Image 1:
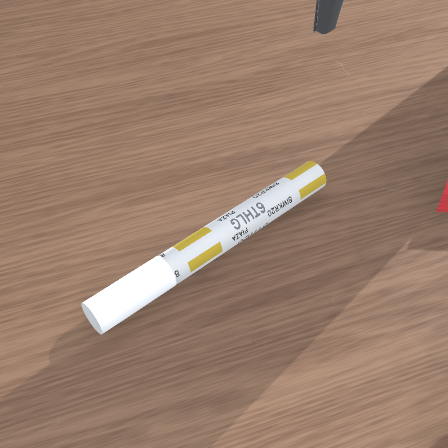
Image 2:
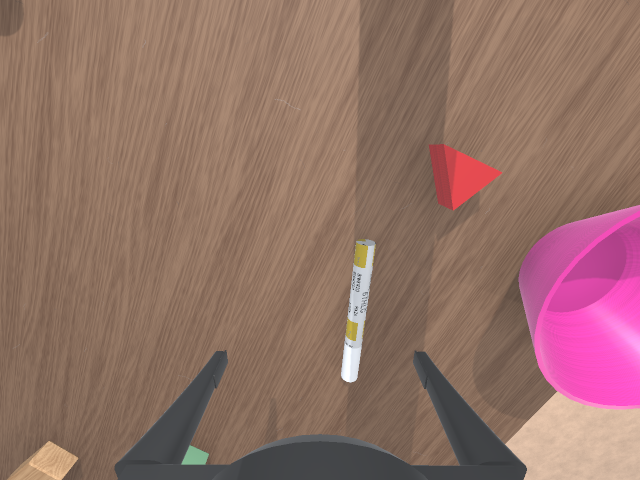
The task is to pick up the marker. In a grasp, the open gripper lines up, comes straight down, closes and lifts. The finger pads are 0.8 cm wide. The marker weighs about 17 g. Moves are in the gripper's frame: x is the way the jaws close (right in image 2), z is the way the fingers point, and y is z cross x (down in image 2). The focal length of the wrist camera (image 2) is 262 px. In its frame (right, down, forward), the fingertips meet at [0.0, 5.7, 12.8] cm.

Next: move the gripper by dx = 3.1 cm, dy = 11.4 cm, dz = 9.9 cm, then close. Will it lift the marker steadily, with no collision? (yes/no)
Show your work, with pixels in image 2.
Open fingertips: [305, 373] and [397, 373]
Their height above the table: 0.8 cm
Way in: clear.
The fingers overlap it by 0.8 cm from their tips.
Width at the pads: 1.5 cm
Once gripped, the pads press on it head-on.
Weight: about 17 g
Center of mass: [356, 315], 6.8 cm horizontally from the middle of where it's gripped
The pads can hold that.
Answer: yes

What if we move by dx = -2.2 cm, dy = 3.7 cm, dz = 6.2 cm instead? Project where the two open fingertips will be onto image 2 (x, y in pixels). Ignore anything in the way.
[232, 334] and [351, 334]

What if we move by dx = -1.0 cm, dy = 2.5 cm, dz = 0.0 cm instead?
[214, 393] and [389, 394]

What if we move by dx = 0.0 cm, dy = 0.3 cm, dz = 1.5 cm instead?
[237, 340] and [403, 340]

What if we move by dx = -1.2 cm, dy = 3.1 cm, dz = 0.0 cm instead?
[210, 402] and [383, 403]

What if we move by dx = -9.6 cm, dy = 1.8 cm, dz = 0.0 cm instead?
[45, 383] and [222, 384]

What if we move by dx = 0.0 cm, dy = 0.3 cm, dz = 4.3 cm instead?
[250, 310] and [391, 310]

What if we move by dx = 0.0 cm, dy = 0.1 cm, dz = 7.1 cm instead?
[259, 286] and [381, 287]
